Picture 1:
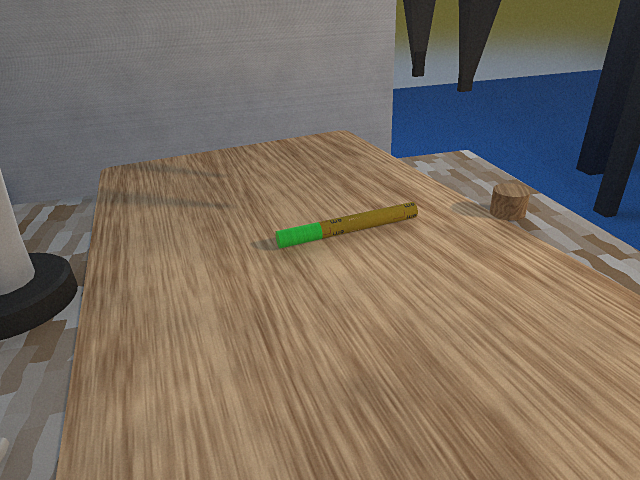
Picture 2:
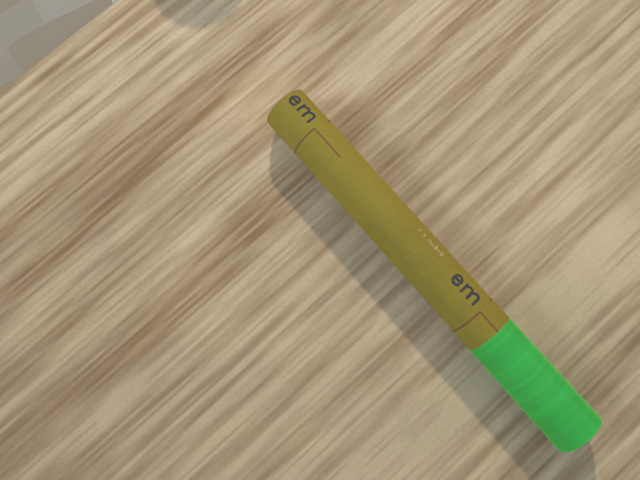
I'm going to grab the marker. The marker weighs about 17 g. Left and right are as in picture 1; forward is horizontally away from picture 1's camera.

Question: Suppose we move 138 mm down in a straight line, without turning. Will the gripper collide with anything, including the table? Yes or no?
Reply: Yes
